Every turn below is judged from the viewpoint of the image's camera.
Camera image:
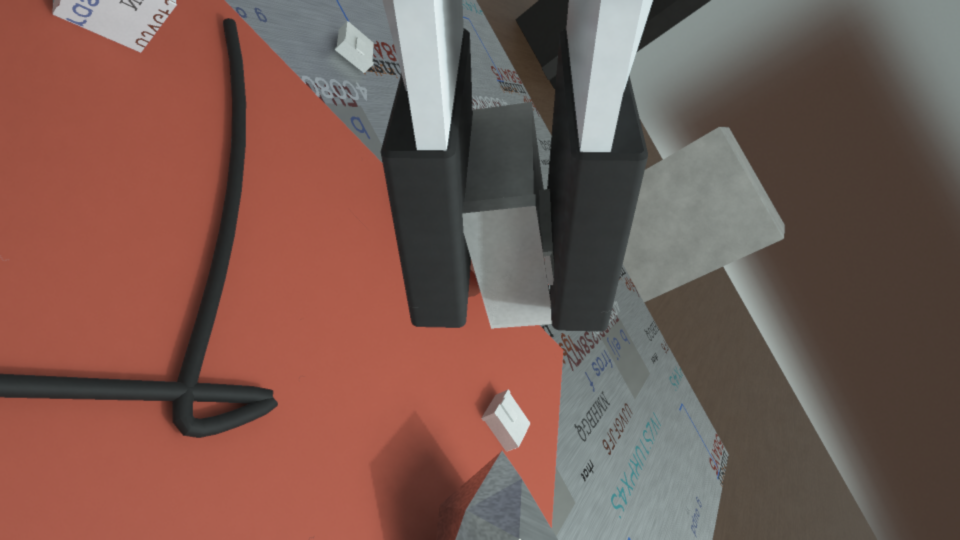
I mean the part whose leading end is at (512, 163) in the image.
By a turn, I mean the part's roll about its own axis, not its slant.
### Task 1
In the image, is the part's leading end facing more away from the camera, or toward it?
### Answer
Away
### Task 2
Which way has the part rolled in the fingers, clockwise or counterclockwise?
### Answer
Counterclockwise
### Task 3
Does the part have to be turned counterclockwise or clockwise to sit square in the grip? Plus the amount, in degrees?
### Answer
9 deg clockwise
